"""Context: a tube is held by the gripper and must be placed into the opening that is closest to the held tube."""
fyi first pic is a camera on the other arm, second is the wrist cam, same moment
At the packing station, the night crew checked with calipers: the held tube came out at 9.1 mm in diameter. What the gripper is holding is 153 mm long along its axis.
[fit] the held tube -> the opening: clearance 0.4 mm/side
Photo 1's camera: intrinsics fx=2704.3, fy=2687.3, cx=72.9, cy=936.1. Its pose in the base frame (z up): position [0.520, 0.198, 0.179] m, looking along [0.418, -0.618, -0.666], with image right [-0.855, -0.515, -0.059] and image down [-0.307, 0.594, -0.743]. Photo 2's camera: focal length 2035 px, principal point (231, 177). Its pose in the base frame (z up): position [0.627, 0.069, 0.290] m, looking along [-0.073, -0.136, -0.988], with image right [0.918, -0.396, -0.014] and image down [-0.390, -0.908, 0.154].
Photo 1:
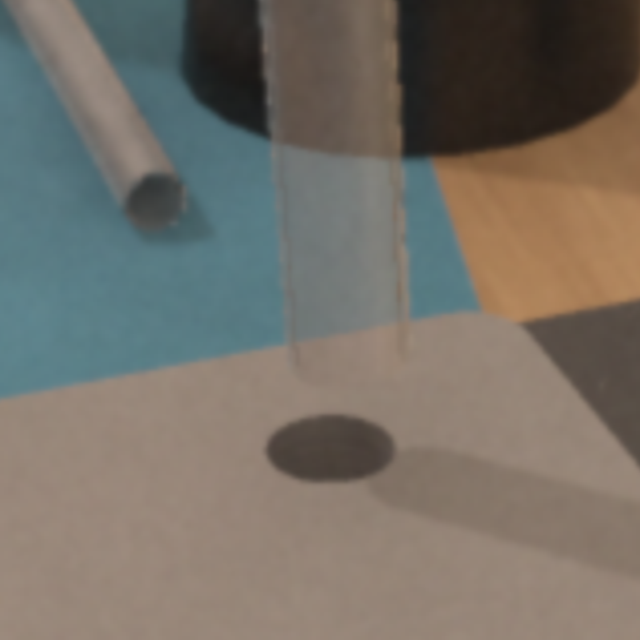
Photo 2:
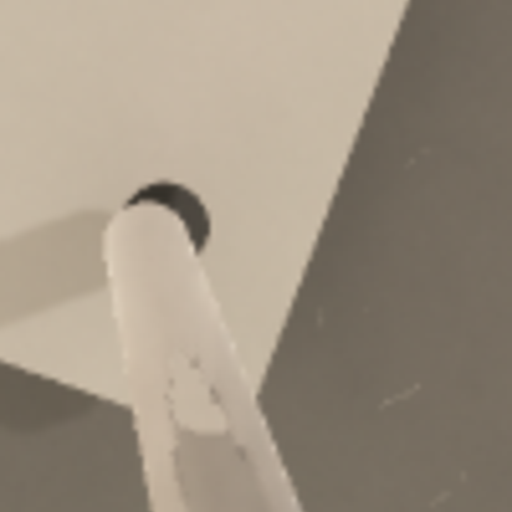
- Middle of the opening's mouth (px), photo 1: (330, 448)
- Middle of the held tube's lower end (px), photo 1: (349, 361)
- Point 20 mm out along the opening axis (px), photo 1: (332, 210)
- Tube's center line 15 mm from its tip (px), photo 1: (337, 168)
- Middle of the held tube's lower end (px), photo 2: (146, 244)
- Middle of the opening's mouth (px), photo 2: (164, 226)
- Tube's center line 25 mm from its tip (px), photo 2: (161, 294)
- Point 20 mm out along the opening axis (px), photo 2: (155, 261)
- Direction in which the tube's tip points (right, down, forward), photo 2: [-0.10, -0.16, 0.98]
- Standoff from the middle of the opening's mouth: 8.1 mm
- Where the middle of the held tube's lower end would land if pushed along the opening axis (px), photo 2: (150, 230)
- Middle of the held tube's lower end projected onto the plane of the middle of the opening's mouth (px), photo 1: (348, 454)
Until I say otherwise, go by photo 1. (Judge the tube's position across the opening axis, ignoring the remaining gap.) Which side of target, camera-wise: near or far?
Near.
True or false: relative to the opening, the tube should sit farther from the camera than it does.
True
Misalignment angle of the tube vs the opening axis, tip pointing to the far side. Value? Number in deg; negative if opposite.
-5
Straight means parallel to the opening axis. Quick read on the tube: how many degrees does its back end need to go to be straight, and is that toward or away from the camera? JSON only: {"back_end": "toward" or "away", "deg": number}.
{"back_end": "toward", "deg": 5}
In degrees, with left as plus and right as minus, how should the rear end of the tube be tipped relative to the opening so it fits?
-4°
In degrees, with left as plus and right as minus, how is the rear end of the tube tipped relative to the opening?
+4°
